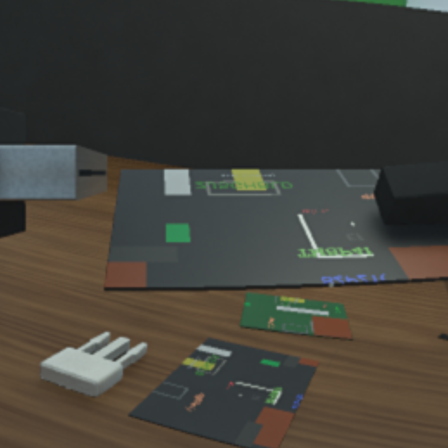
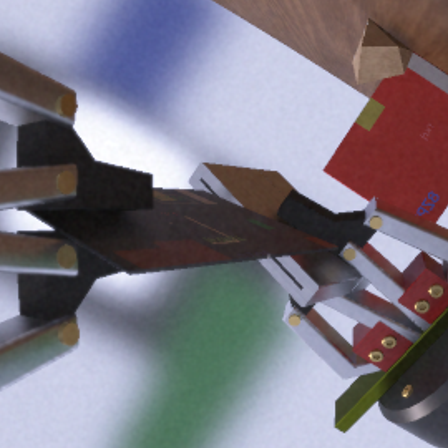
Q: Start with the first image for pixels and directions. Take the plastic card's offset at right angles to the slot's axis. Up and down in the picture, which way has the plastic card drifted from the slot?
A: Down

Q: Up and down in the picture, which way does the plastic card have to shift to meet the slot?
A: Up

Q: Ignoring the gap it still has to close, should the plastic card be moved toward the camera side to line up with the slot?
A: No
